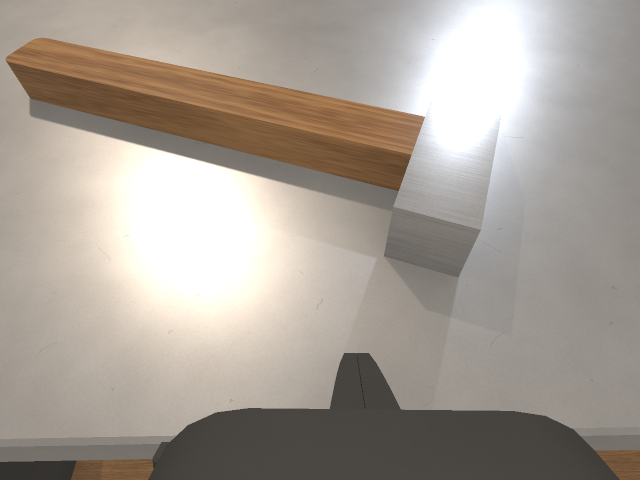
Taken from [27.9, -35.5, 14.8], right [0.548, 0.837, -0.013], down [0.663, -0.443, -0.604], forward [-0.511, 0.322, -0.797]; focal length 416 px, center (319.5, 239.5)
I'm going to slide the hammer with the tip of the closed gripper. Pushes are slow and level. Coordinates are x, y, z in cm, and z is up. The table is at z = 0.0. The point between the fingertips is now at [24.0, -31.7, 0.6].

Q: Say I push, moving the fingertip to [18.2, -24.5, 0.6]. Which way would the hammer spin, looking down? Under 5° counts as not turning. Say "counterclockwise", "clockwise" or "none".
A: none

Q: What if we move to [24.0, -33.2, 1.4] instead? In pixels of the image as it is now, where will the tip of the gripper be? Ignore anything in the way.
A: [319, 380]

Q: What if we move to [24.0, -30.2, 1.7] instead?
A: [392, 329]

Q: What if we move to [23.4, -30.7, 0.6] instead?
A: [367, 334]

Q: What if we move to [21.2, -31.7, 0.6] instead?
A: [312, 303]
